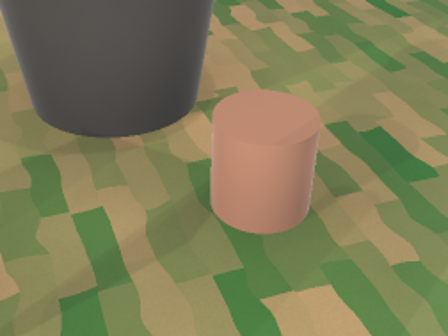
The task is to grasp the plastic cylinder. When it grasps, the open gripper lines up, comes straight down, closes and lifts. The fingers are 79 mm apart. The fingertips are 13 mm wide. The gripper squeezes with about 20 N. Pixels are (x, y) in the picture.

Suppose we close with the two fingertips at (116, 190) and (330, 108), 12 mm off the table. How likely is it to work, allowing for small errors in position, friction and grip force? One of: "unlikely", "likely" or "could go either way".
could go either way
